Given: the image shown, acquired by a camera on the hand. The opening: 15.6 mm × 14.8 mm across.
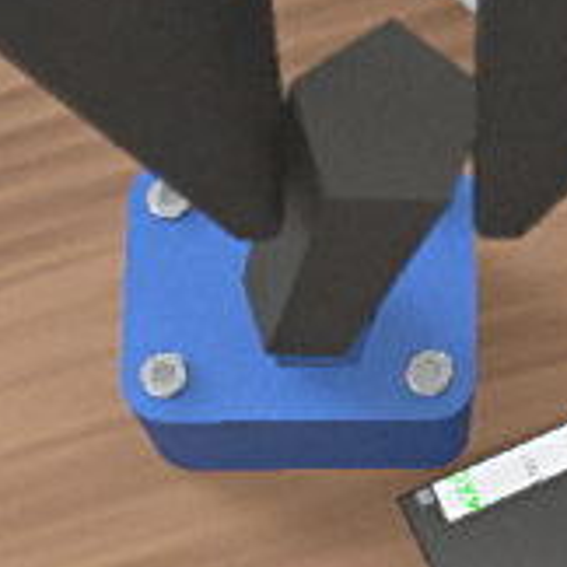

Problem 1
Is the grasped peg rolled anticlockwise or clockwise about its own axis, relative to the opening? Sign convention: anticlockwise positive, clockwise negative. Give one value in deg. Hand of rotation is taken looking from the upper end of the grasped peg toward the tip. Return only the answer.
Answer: 0
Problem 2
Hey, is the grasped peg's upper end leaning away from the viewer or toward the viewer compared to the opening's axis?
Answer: Toward
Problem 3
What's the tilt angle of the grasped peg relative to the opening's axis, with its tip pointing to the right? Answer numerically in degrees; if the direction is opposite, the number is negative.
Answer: -6
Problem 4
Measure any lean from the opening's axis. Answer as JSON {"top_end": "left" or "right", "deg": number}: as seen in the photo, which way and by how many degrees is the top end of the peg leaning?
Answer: {"top_end": "right", "deg": 6}
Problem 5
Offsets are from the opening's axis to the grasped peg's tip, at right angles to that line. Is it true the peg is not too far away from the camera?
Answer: No
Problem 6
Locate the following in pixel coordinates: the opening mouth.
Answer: (318, 313)
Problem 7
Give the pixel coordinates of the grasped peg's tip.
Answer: (305, 302)
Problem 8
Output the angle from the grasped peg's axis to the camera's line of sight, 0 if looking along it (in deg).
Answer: 11
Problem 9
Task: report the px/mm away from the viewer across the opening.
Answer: 7.9
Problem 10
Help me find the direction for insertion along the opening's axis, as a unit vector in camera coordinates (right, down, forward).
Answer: [0.00, 0.10, 0.99]
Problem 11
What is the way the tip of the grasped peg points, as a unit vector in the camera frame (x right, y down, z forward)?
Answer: [-0.14, -0.03, 0.99]
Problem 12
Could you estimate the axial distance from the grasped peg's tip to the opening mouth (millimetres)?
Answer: 3
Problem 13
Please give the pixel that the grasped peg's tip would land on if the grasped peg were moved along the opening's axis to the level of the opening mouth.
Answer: (307, 309)
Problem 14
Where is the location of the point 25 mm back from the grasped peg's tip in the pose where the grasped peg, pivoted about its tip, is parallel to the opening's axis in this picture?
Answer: (291, 230)
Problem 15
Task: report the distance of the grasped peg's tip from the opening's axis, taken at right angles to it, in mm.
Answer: 2
